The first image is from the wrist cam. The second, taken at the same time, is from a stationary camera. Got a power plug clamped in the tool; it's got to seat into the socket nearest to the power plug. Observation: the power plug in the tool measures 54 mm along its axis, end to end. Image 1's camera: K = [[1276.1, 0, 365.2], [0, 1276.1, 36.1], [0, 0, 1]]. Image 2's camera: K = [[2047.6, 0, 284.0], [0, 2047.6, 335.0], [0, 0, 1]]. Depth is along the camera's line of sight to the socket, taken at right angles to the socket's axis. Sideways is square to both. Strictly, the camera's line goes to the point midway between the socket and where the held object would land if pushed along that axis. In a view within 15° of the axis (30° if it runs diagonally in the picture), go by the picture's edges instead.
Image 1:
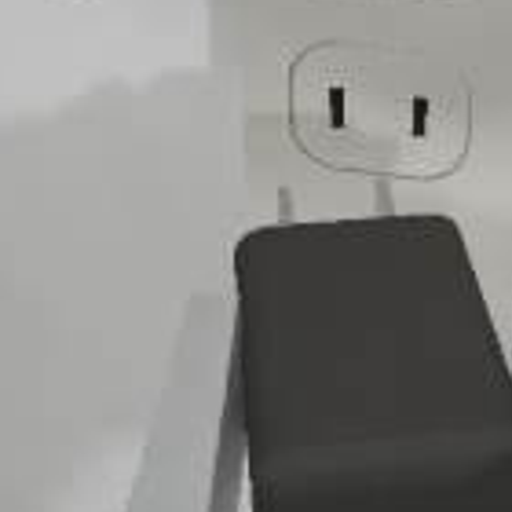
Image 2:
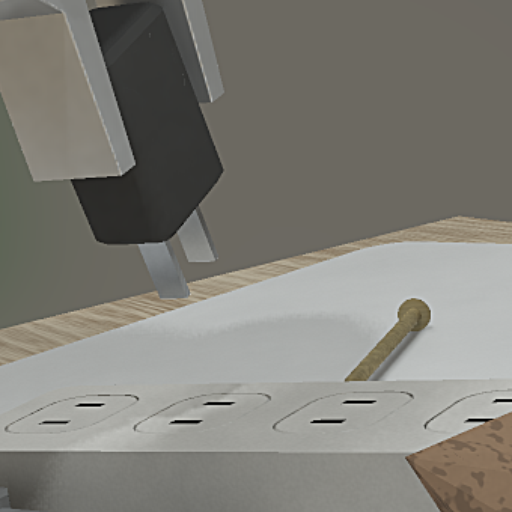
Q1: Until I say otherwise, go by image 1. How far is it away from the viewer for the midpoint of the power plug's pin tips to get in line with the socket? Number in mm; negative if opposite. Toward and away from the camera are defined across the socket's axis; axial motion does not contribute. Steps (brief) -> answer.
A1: Image 1: tip at (332, 201), socket at (378, 112)
Image 2: tip at (190, 278), socket at (202, 412)
Let g be the gap along the axis, d the offset away from image 1's camera, and s the offset to the right in image 1
s ≈ -0.9 mm
In image 1 it looks 13.0 mm out along the axis: 0.54 g + 0.84 d = 13.0
In image 2 it looks 26.2 mm out along the axis: 0.97 g + 0.19 d - 0.14 s = 26.2
Solving: g = 27.3 mm, d = -2.1 mm
Final answer: 2.1
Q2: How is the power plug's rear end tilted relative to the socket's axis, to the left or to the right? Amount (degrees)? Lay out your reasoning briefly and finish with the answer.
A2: Tip at (332, 201)
50 mm back along its center line: (391, 491)
If it were straight, that would be at (204, 489)
The difference has a component of 171.7 px to the right
At about 10.41 px/mm, that's 171.7 / 10.41 = 16.5 mm
Its rear end leans asin(16.5 / 50) = 19° that way, so its tip points to the left
Final answer: right, 19 deg
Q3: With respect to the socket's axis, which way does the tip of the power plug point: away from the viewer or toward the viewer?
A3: away
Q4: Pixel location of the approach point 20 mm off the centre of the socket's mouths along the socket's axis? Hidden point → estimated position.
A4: (346, 185)
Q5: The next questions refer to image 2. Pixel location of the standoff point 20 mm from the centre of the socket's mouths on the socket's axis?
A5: (186, 315)
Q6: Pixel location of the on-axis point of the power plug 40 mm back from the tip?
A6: (119, 101)
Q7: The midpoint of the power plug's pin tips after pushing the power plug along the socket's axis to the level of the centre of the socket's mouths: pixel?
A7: (212, 412)
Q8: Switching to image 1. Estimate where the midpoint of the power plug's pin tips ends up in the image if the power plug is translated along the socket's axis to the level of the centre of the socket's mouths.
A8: (377, 99)
